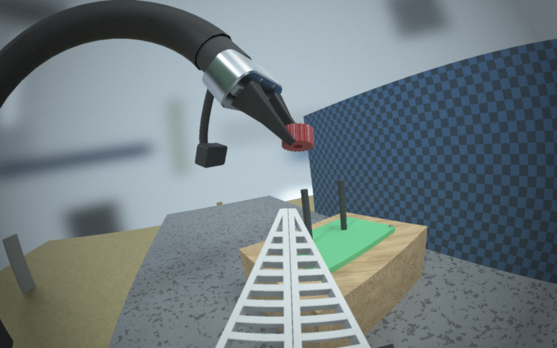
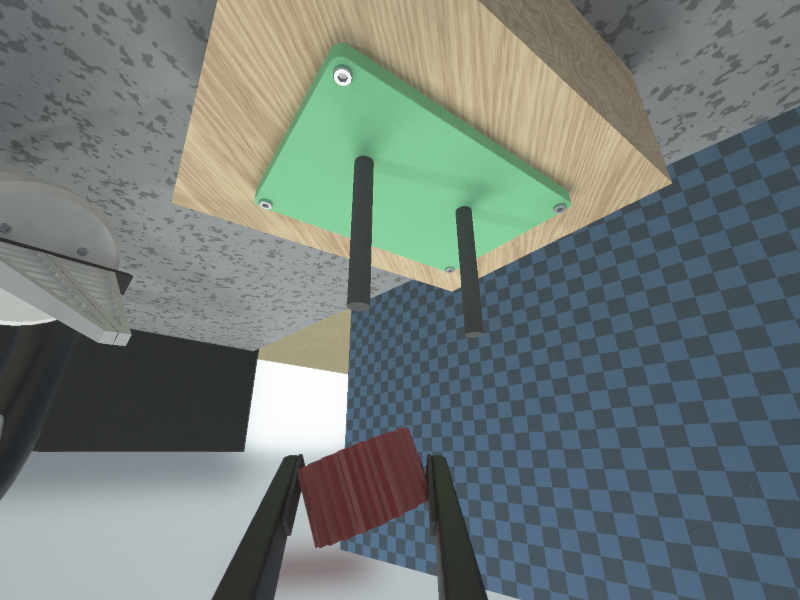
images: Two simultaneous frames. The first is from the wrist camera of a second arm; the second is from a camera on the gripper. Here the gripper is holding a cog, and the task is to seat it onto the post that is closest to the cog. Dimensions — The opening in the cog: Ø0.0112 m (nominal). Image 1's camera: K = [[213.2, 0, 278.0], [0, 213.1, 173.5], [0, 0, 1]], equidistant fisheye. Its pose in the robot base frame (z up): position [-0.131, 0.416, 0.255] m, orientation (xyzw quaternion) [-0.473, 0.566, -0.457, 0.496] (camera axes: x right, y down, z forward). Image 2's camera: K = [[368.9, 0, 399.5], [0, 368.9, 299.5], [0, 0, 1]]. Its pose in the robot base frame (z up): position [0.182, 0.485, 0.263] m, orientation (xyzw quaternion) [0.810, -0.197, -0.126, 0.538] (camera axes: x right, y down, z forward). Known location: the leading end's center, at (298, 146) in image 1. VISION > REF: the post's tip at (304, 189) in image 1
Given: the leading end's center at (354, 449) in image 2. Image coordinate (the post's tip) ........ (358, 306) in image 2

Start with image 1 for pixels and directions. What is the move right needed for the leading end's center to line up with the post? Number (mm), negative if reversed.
1

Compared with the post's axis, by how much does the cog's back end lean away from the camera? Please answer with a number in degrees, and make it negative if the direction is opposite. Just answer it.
19.6

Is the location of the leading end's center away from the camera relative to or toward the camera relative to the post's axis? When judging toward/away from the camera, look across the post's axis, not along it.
away
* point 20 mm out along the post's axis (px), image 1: (302, 172)
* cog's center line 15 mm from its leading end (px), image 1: (297, 134)
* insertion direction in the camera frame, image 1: [0.13, 0.99, 0.09]
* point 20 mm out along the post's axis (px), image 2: (356, 358)
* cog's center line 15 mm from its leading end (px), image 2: (369, 498)
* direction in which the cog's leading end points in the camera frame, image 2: [-0.35, -0.86, 0.38]
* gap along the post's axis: 50 mm
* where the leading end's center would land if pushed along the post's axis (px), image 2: (360, 305)
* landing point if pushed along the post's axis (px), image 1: (303, 189)
